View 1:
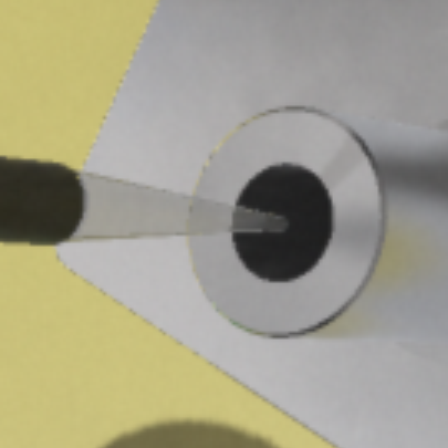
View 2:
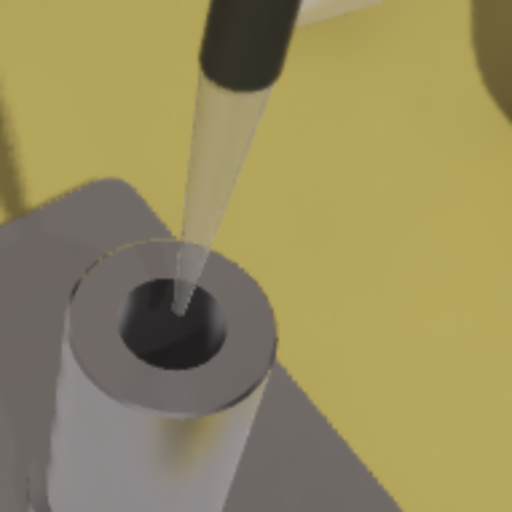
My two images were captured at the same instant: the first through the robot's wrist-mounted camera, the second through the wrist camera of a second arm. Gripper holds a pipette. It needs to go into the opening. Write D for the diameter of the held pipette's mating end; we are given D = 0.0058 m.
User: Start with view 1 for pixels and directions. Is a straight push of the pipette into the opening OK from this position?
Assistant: Yes. It's lined up and straight, so guide it straight in.
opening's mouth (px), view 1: [281, 223]
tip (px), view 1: [281, 223]
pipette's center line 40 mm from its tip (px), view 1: [8, 200]
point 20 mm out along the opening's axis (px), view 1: [156, 210]
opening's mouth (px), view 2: [172, 323]
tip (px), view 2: [178, 310]
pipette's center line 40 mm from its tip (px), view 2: [253, 9]
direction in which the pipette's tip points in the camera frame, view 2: [-0.01, 0.55, 0.83]
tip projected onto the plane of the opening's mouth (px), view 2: [177, 318]
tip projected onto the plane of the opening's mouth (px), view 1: [289, 224]
